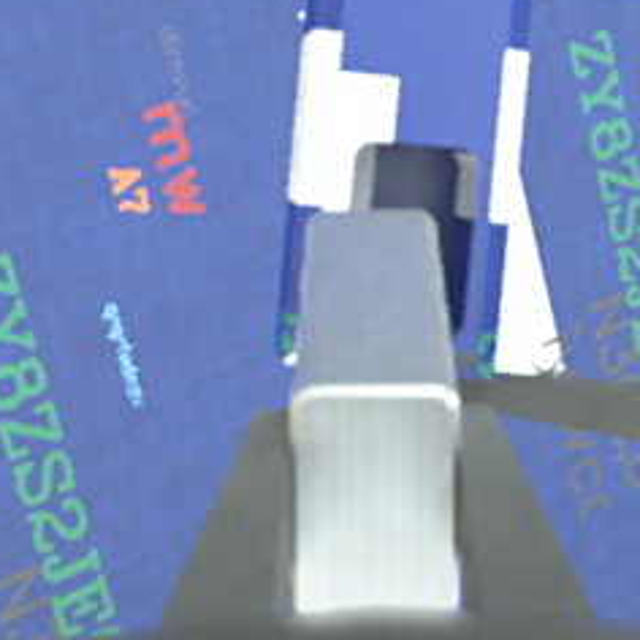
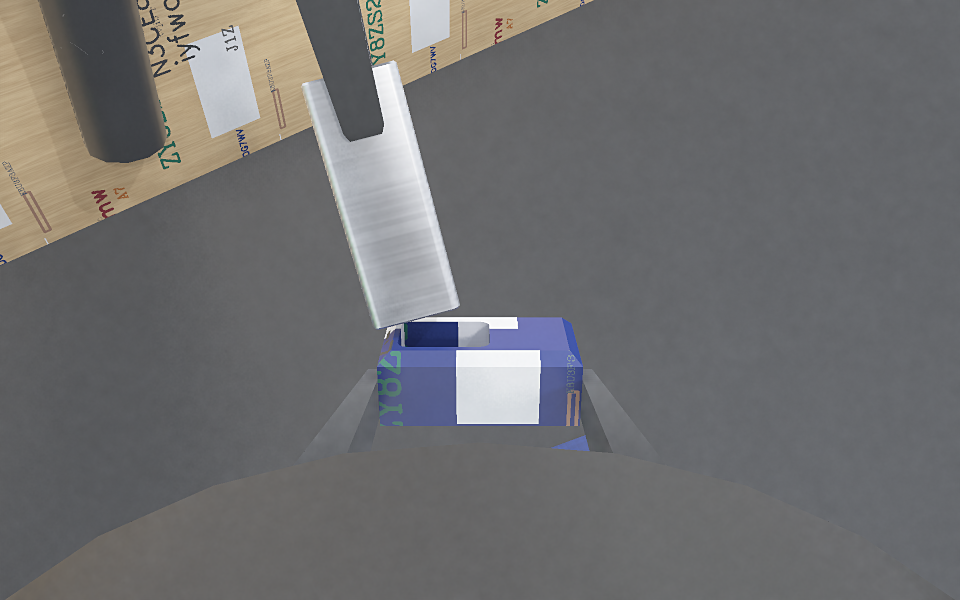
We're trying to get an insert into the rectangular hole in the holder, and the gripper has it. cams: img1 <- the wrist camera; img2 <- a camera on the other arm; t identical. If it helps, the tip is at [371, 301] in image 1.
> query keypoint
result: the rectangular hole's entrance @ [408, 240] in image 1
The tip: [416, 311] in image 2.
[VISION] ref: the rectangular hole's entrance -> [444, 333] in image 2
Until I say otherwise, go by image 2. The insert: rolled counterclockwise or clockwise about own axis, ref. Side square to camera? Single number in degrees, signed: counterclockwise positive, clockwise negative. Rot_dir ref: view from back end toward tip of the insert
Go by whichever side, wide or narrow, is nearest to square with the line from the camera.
-3
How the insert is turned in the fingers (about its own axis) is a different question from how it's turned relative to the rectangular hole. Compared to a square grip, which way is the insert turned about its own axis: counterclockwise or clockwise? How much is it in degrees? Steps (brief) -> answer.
Across its tip, its midline runs from [376, 322] to [457, 301]
Square in the fingers, that would run from [376, 322] to [456, 300]
So it's rolled about 1° clockwise
Answer: clockwise, 1 degree
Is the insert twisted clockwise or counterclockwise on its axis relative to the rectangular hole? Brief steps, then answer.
Across its tip, its midline runs from [376, 322] to [457, 301]
Matched to the rectangular hole, that would run from [376, 320] to [457, 302]
So it's rolled about 6° counterclockwise
Answer: counterclockwise
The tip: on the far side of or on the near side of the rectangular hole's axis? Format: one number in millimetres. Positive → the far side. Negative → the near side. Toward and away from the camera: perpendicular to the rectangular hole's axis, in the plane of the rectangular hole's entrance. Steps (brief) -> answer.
Tip at [416, 311], rectangular hole at [444, 333]
Gap along the axis ≈ 3.5 mm
Pushed straight in, it lands at [417, 326]
Its miss has a component of 7.7 px to the far side
Scale that way ≈ 1.96 px/mm
Offset = 7.7 / 1.96 = 3.9 mm
Answer: 3.9
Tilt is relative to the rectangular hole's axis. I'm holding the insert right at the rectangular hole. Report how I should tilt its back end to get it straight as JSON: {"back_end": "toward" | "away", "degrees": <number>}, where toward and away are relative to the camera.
{"back_end": "toward", "degrees": 6}
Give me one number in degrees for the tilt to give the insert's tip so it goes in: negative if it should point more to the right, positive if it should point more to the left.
+13°
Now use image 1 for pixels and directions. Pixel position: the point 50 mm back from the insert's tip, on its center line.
[375, 509]
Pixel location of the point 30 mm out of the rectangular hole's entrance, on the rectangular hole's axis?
[454, 257]
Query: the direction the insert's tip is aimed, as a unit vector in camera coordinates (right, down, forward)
[-0.03, -0.26, 0.97]
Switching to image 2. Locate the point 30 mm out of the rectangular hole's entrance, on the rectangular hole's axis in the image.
[442, 193]
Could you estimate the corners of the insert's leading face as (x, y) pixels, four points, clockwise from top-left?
[377, 314], [455, 293], [458, 308], [375, 330]
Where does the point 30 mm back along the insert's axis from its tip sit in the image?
[378, 173]
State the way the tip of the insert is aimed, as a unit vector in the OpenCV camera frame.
[0.24, 0.93, 0.30]
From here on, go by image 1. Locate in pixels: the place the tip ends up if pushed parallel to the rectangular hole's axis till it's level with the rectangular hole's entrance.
[367, 299]
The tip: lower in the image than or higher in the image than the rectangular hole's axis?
lower
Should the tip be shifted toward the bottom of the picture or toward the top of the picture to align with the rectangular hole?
up
